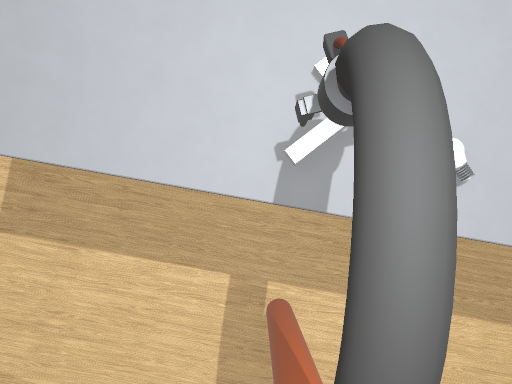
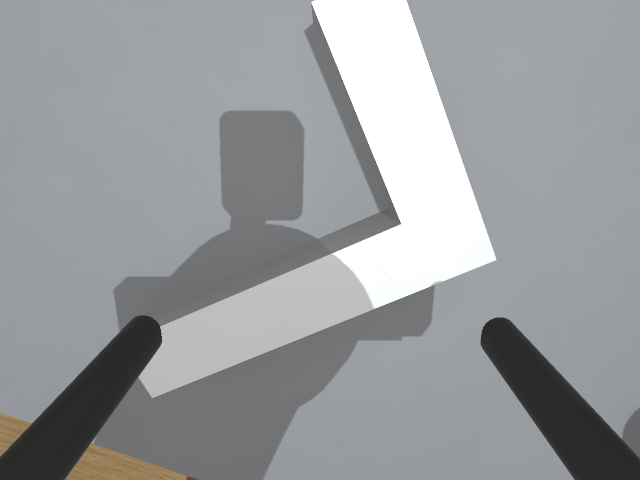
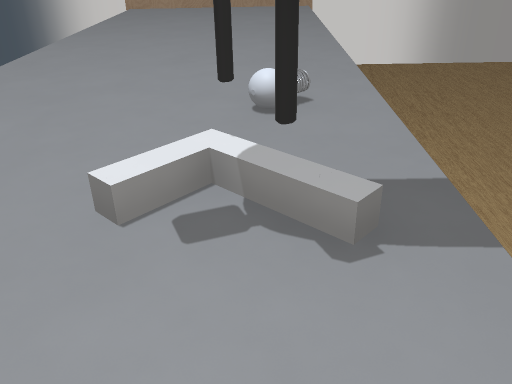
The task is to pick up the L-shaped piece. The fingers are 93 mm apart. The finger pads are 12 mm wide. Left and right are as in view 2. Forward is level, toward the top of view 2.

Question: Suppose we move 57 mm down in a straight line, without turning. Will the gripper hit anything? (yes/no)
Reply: yes
